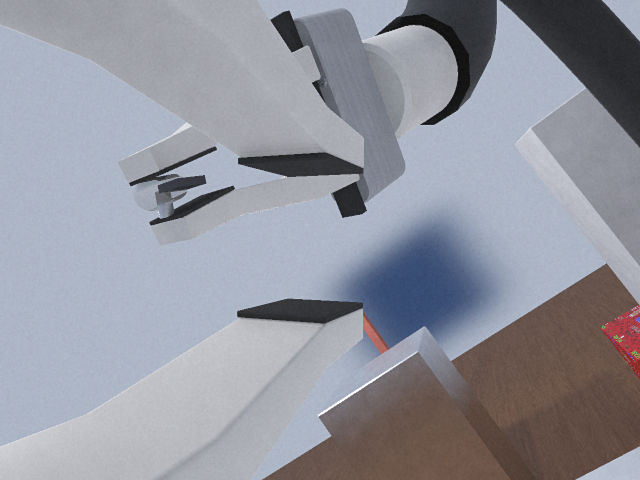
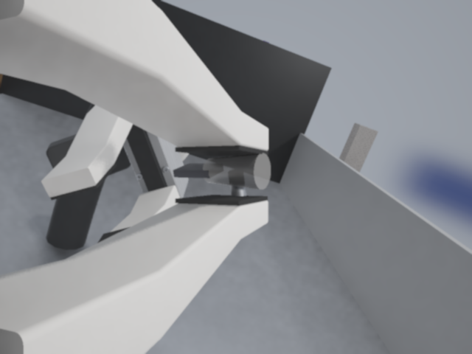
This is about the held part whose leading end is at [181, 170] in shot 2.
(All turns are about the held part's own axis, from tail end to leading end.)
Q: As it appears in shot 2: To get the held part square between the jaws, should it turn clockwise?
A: yes

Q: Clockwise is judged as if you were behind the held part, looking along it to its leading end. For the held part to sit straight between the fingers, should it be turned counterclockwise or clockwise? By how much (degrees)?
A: clockwise, 16°

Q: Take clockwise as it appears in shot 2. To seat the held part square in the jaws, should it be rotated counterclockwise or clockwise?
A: clockwise
